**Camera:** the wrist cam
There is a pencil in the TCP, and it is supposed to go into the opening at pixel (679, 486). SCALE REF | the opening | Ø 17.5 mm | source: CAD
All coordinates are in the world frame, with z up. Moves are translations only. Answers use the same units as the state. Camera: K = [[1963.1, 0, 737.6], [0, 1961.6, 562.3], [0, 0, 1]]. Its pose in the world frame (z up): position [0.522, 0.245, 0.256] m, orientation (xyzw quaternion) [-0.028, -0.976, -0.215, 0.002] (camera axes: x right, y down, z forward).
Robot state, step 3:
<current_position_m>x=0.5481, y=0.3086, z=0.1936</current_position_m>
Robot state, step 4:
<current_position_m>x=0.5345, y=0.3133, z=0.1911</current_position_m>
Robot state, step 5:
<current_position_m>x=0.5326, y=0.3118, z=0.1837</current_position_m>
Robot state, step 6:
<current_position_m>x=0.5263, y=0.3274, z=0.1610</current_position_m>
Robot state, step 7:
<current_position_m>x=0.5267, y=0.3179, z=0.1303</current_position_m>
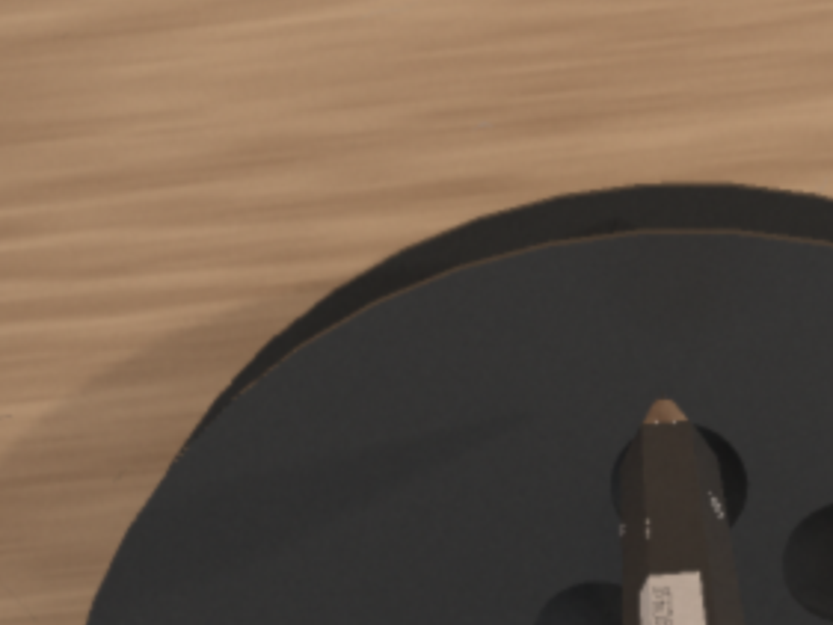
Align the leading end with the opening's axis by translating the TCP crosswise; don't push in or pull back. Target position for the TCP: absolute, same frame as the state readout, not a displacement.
x=0.5261, y=0.3349, z=0.1303
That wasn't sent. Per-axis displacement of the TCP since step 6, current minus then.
x=0.0004, y=-0.0095, z=-0.0307
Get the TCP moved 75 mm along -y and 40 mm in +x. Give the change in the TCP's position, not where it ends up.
x=0.0400, y=-0.0750, z=0.0000
